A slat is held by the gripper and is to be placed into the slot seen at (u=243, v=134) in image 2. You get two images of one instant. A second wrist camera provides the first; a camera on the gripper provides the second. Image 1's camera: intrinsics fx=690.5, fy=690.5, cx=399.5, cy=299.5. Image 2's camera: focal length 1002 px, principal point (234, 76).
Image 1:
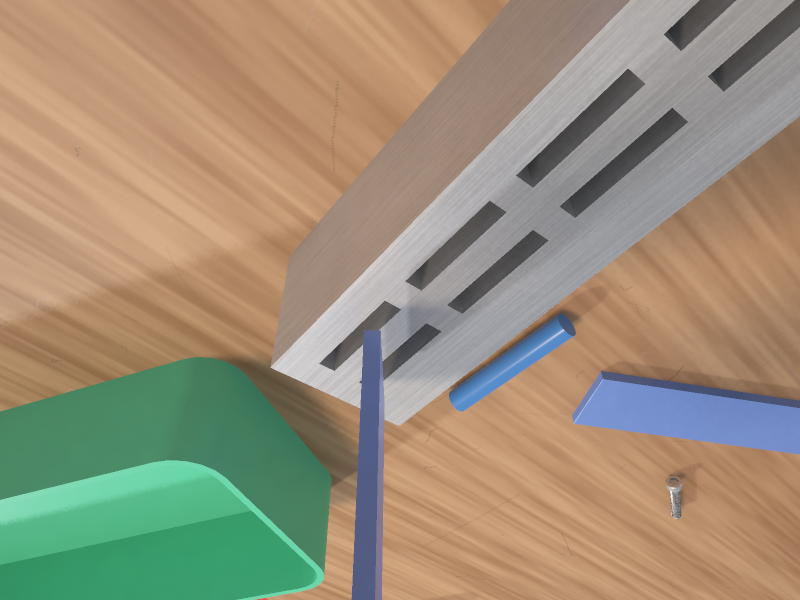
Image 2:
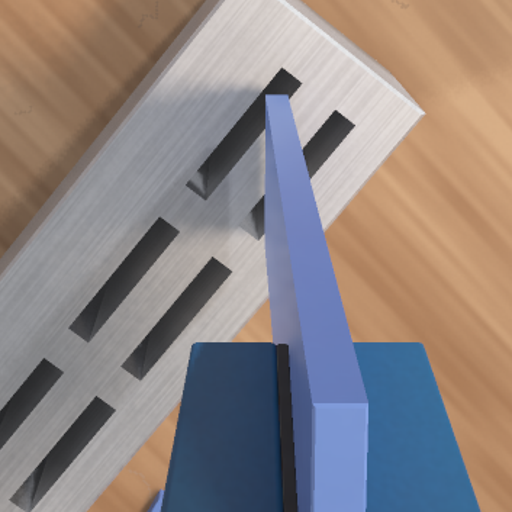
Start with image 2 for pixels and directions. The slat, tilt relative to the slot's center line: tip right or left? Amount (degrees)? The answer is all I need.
0.0°

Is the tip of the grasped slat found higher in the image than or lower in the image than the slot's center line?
Lower

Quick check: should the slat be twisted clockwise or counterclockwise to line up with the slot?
clockwise

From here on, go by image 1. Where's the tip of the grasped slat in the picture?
(374, 368)

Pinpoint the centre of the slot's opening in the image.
(398, 357)

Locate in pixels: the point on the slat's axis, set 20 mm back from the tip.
(372, 445)

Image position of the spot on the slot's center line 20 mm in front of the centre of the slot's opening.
(398, 429)

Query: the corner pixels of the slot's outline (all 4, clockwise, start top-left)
(358, 382), (426, 323), (441, 331), (373, 389)

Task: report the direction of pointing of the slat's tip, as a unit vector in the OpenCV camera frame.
[0.00, -0.69, 0.72]

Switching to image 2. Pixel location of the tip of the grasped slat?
(275, 170)

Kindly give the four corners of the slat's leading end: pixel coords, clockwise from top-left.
(265, 94), (287, 94), (286, 244), (264, 244)

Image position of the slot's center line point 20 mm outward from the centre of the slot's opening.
(244, 166)

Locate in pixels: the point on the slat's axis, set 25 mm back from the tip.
(283, 220)

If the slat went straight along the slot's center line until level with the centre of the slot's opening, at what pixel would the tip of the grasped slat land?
(274, 159)

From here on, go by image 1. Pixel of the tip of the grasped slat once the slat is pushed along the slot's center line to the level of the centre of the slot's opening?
(375, 346)
